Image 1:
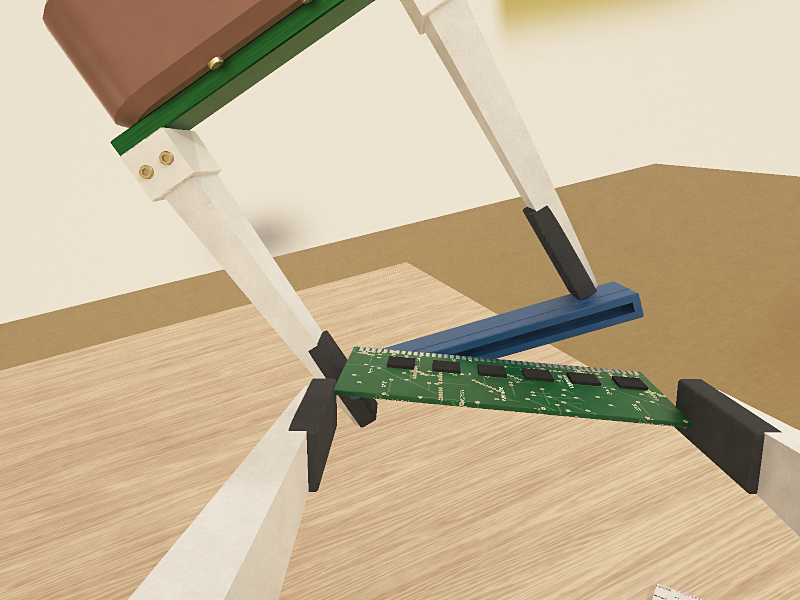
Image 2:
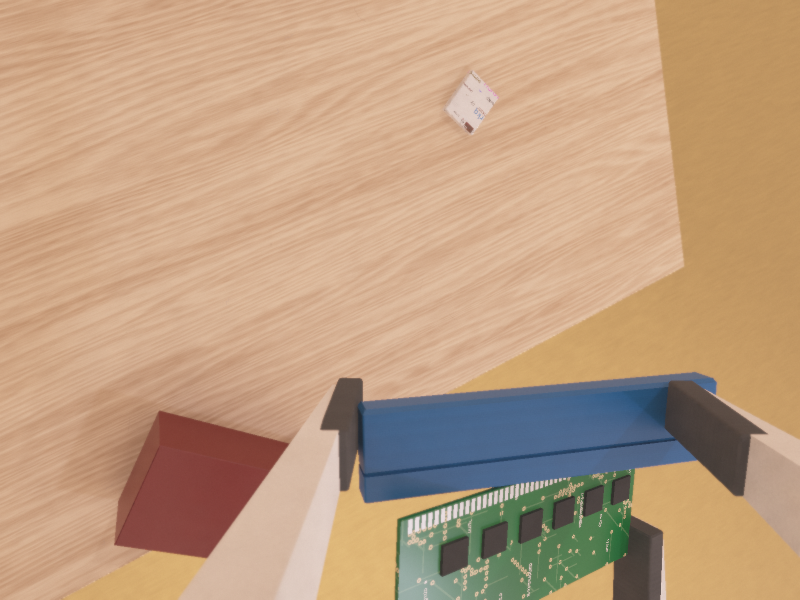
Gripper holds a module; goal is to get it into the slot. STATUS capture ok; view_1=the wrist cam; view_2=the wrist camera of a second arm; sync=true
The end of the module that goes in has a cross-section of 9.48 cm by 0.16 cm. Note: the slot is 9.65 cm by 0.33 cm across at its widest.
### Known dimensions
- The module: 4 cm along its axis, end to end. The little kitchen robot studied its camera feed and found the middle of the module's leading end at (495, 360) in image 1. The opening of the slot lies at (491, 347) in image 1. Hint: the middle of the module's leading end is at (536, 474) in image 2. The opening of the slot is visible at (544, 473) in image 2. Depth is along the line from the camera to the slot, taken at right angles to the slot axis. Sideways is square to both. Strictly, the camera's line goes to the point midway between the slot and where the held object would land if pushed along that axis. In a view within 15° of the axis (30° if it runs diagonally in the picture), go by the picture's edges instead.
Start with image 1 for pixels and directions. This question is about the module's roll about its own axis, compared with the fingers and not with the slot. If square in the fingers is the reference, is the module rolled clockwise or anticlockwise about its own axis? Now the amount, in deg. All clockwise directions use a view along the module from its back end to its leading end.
Clockwise, 4 deg
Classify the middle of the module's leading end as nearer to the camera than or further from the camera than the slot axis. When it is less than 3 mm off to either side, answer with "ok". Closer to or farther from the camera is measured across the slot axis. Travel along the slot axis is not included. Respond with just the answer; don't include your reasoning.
Further
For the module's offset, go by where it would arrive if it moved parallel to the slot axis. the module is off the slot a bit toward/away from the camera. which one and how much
away, 4.0 mm
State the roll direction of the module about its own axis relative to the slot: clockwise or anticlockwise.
Clockwise
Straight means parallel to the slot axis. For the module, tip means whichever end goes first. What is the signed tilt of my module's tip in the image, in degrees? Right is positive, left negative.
3°
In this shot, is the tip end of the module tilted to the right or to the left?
It's tilted to the right.
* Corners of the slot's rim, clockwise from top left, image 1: (355, 381), (630, 303), (632, 312), (358, 390)
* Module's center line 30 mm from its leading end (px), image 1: (505, 395)
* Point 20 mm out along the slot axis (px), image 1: (500, 366)
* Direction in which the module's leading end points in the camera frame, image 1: [0.06, -0.22, 0.97]
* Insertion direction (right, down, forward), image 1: [0.02, -0.20, 0.98]
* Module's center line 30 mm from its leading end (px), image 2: (530, 572)
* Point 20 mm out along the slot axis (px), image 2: (542, 541)
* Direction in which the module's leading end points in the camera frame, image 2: [0.03, -0.99, -0.14]
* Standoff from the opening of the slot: 2.1 mm
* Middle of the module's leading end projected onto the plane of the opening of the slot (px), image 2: (537, 467)
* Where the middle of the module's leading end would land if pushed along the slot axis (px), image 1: (494, 359)
